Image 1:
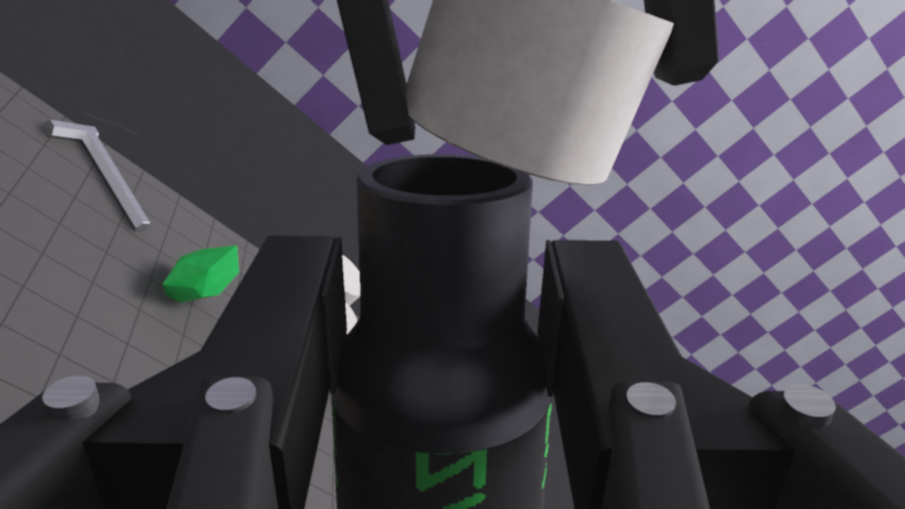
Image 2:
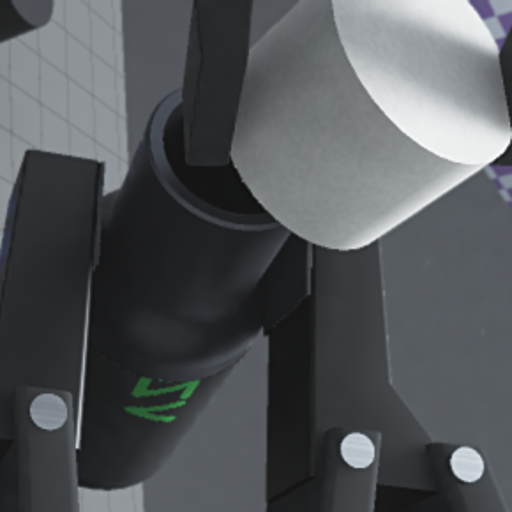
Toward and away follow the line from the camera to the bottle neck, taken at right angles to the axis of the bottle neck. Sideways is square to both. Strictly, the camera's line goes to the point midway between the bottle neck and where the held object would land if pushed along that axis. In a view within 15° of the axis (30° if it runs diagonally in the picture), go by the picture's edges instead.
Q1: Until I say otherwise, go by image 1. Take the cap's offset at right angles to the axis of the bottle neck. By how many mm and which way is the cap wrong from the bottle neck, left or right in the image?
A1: 7.3 mm right
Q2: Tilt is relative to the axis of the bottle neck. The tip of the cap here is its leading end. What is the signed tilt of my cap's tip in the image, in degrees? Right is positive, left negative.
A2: -18°
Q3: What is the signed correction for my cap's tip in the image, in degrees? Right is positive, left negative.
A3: 18°
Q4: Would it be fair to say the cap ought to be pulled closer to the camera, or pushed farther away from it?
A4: pushed
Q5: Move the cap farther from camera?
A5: Yes
